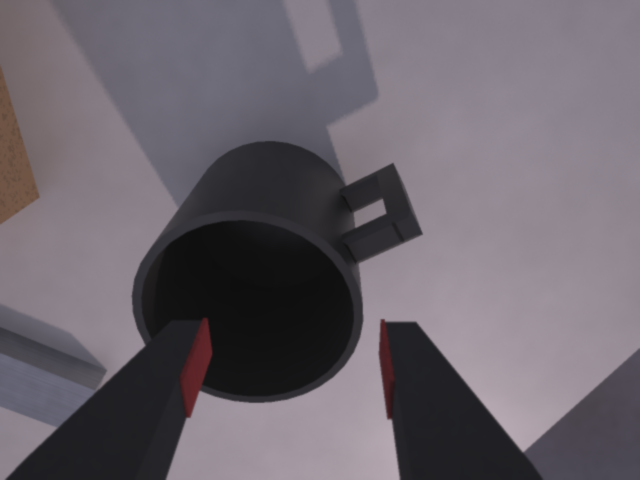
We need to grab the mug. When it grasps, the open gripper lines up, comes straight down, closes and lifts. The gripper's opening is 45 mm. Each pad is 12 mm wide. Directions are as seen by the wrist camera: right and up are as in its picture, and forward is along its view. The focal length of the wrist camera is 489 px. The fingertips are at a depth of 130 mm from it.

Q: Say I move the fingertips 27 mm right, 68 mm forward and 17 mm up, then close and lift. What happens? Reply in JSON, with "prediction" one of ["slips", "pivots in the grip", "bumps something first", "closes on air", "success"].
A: {"prediction": "success"}

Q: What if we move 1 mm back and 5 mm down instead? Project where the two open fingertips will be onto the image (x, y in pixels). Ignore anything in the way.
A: (209, 355) and (379, 356)
